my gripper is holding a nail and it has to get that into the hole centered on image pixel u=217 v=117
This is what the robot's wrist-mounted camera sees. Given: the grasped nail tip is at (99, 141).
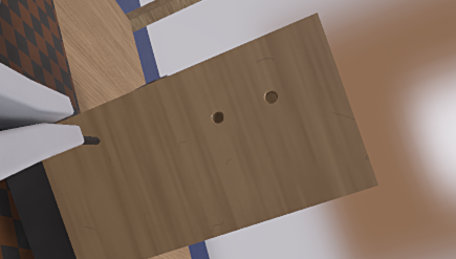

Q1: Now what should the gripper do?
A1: Shift the nail 30.2 mm to the right and 7.3 mm toward the top of the picture. Then guide it straight in.
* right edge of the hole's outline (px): (223, 117)
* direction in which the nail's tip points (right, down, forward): [0.29, -0.10, 0.95]
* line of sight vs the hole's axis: 8°
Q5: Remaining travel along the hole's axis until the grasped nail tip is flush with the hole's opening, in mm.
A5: Unclear from nearly end-on: roughly 19 to 37 mm. A side view would help.
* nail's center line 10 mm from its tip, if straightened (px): (87, 140)
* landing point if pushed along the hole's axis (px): (123, 142)
